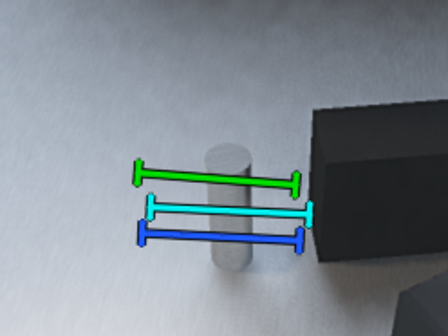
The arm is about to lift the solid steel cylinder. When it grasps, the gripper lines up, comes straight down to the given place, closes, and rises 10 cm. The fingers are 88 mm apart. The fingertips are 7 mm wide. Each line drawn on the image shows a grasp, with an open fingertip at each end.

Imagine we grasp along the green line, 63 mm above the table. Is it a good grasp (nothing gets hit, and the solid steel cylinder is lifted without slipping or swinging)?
Yes
